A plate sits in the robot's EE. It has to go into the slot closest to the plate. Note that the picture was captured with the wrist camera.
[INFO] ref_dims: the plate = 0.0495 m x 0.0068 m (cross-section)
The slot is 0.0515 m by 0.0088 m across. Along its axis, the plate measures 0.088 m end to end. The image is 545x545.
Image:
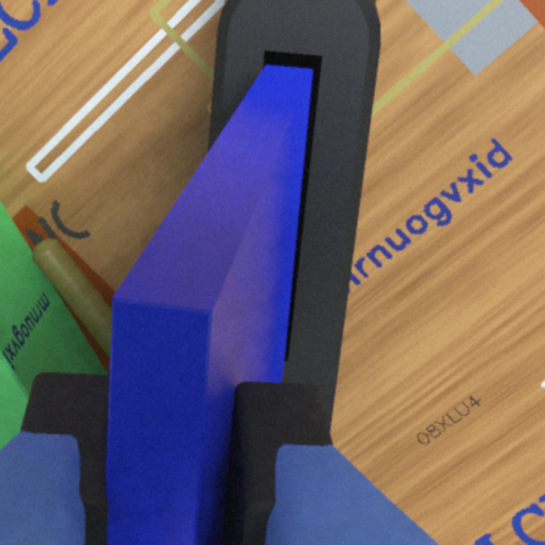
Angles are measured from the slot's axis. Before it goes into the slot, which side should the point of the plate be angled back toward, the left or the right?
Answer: It should be angled back toward the left.
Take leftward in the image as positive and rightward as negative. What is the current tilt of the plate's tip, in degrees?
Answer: -3°
